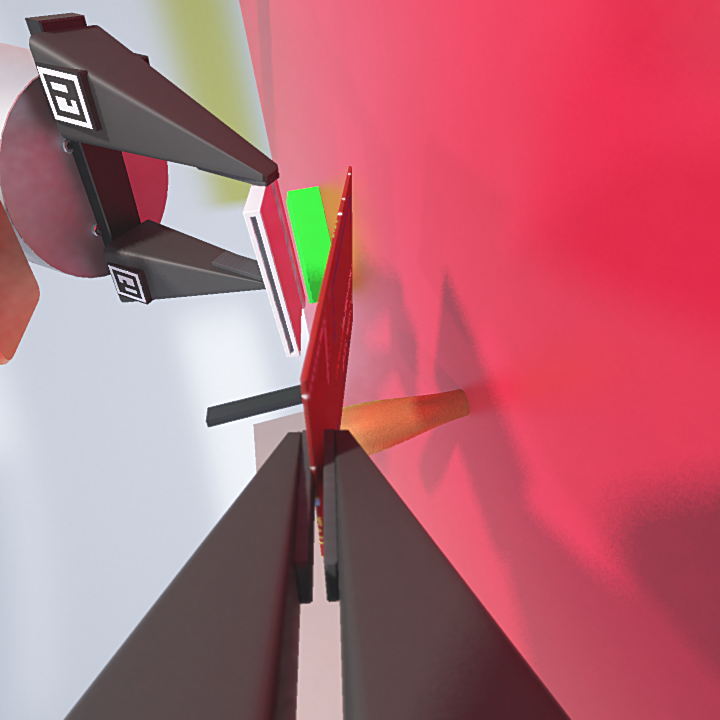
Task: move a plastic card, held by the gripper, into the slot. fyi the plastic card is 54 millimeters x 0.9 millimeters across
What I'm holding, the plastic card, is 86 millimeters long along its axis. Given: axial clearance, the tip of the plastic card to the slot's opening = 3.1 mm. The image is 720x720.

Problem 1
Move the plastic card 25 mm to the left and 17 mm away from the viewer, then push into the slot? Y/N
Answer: No. Tilt the plastic card's tail end 8° to the right and 3° toward the viewer, pivoting on its tip. Turn it 7° anticlockwise, as seen from its tail end. Then make that move, and guide it straight in.
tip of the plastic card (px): (351, 253)
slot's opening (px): (275, 293)
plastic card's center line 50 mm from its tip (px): (335, 355)
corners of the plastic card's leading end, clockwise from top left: (348, 171), (352, 171), (352, 317), (350, 317)
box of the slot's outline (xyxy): [251, 219, 294, 352]
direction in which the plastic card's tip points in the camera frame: [0.06, -0.67, 0.74]
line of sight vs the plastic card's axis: 28°
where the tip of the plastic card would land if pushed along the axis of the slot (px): (350, 249)
